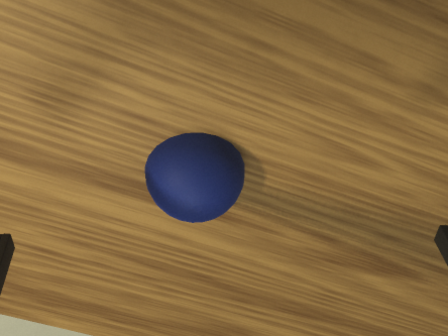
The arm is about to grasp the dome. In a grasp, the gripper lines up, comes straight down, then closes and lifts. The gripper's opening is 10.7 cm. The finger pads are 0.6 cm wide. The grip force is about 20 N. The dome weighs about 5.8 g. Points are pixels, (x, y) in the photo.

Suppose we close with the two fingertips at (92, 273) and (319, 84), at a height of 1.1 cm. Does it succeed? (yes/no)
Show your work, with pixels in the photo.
Way in: clear.
The fingers overlap it by 0.6 cm from their tips.
They meet a corner or a slope.
That's too steep for friction to hold.
Answer: no
